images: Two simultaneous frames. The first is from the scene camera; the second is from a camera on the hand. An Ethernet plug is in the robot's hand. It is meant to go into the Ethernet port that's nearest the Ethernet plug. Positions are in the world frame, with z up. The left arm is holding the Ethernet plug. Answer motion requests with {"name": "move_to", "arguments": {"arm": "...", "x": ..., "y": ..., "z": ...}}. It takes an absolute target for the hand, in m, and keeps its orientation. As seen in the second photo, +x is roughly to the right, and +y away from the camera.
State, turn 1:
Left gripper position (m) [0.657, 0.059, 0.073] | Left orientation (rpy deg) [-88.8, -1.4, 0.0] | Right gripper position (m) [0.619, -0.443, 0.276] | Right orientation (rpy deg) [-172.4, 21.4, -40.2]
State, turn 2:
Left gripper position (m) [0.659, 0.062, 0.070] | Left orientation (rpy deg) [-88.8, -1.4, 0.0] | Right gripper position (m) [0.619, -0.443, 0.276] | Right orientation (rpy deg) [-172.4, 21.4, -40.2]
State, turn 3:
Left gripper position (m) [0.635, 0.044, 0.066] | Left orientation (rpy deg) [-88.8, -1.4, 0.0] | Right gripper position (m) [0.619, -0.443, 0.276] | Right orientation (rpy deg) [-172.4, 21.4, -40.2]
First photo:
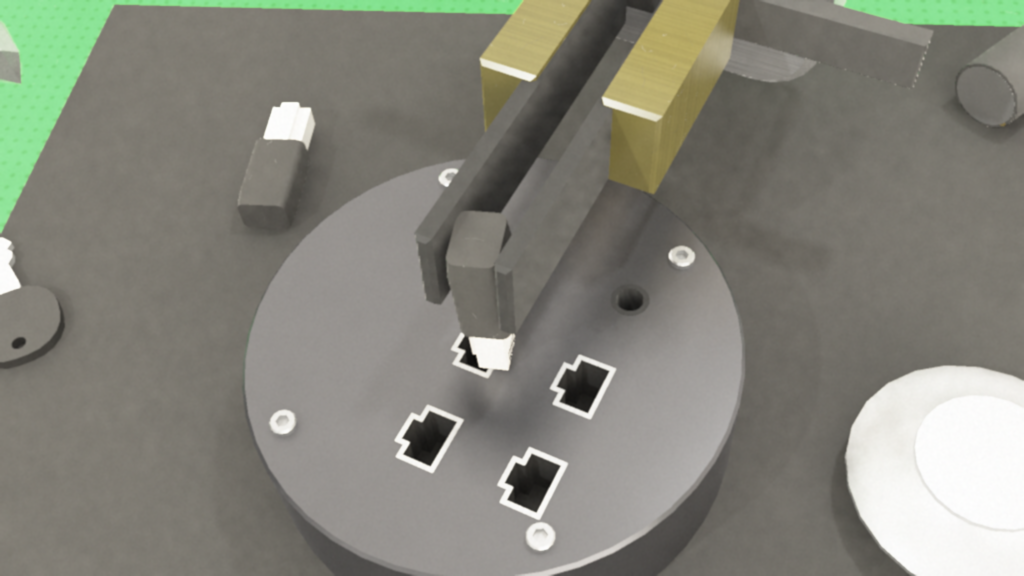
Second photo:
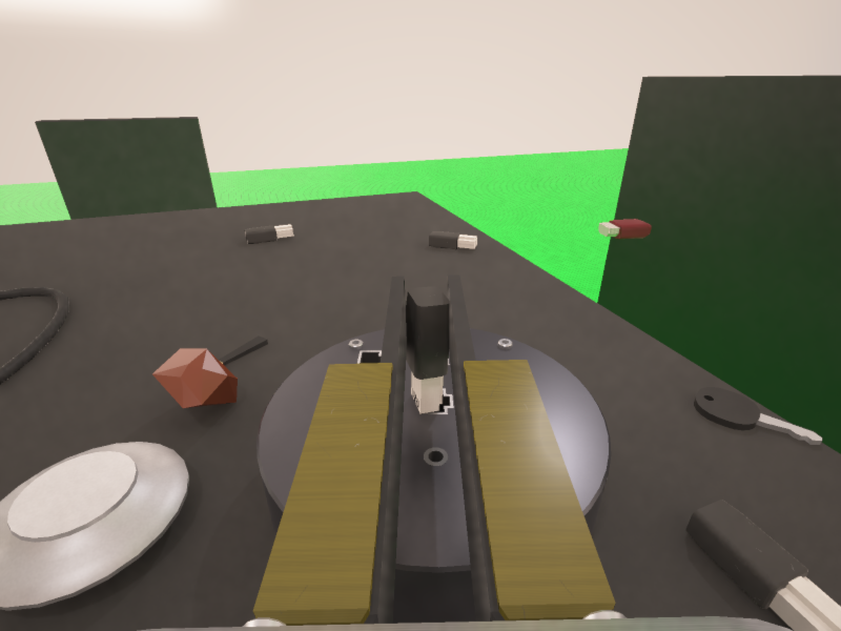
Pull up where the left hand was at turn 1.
[0.657, 0.059, 0.073]
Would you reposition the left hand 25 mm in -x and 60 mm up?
{"name": "move_to", "arguments": {"arm": "left", "x": 0.610, "y": 0.044, "z": 0.126}}
